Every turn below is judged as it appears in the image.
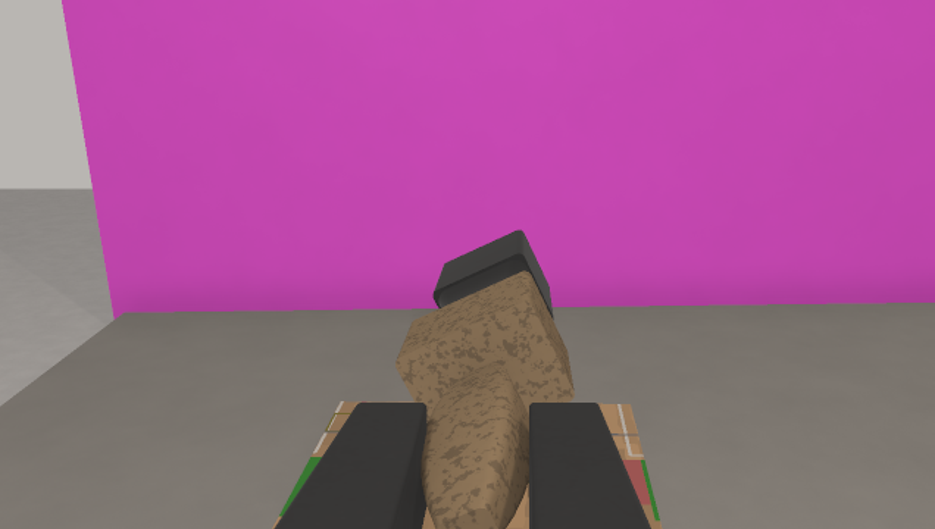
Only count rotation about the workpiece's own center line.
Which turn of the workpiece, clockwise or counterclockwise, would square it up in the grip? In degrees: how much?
clockwise, 25°
